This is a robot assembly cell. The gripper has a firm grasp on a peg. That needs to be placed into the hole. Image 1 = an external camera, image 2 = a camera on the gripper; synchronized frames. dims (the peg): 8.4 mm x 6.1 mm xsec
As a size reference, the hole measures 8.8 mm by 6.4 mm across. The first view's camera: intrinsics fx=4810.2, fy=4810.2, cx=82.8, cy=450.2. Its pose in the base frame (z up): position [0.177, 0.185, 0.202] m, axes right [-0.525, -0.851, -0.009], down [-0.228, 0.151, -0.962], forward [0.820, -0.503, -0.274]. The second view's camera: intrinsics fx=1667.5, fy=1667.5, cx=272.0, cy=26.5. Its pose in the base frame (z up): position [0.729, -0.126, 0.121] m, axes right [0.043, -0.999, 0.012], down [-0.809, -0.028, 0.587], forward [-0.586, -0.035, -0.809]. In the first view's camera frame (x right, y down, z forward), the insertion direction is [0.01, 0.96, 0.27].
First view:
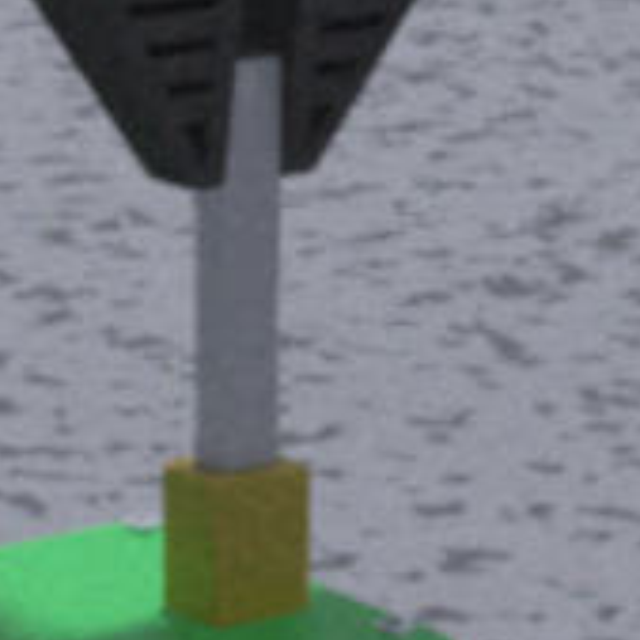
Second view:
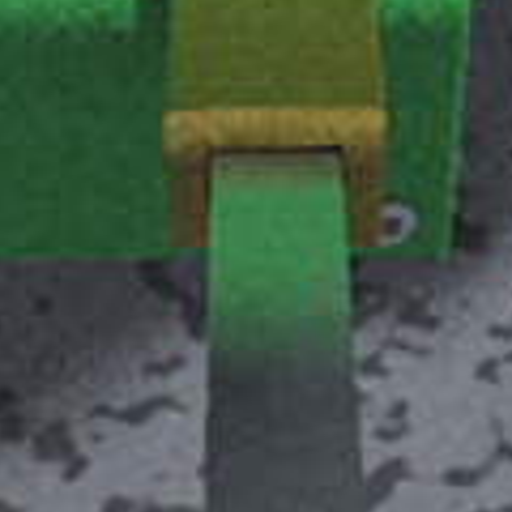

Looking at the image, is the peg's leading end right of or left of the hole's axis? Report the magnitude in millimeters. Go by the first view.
0 mm
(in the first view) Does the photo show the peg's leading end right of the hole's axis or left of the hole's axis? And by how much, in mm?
0 mm
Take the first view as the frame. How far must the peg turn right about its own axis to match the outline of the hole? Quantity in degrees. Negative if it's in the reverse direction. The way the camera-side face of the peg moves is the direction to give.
0
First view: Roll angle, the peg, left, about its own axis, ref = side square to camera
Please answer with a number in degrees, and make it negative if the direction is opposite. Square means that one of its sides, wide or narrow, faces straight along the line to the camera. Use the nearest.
-36
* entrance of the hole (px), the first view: (236, 463)
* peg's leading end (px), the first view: (235, 462)
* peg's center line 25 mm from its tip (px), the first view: (237, 265)
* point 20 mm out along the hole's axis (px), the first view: (236, 306)
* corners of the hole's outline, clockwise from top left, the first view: (192, 463), (249, 452), (280, 463), (222, 475)
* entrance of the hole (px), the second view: (275, 184)
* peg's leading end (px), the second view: (275, 185)
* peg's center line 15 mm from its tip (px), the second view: (279, 354)
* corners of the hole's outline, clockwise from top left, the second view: (208, 148), (342, 147), (340, 220), (210, 221)
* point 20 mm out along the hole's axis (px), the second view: (280, 417)
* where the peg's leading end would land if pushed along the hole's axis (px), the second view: (275, 184)
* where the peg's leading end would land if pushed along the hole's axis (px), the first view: (235, 463)
